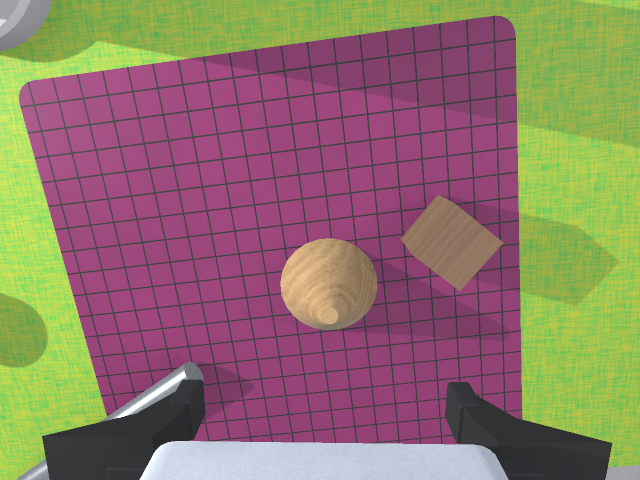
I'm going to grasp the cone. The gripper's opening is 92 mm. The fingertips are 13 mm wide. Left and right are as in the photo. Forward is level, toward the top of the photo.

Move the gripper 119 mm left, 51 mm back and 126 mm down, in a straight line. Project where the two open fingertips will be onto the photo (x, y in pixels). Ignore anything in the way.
(90, 352) and (220, 354)

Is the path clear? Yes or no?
Yes
